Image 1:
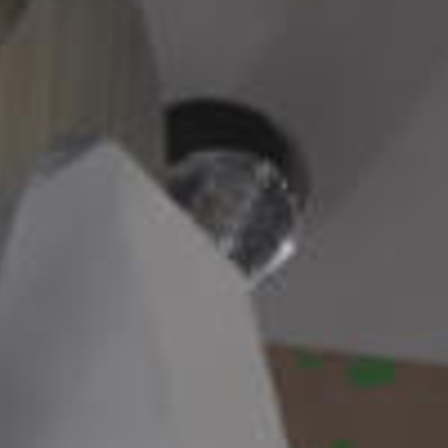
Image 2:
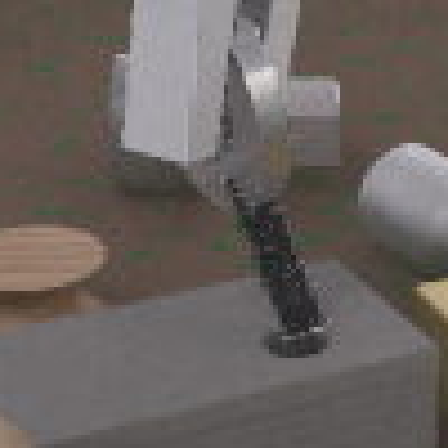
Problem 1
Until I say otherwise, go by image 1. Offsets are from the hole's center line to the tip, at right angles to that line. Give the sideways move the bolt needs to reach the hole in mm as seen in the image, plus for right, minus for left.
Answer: -1.4 mm
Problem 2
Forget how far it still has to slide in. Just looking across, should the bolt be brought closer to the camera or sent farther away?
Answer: closer
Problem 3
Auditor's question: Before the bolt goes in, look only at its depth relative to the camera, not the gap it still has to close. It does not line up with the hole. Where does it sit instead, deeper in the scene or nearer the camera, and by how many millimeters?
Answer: Deeper in the scene, 1.3 mm
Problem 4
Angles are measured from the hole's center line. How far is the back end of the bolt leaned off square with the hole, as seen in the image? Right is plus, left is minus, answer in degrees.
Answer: -13°
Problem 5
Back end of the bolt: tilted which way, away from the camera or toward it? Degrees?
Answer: Toward the camera, 27°
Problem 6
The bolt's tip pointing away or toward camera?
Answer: away
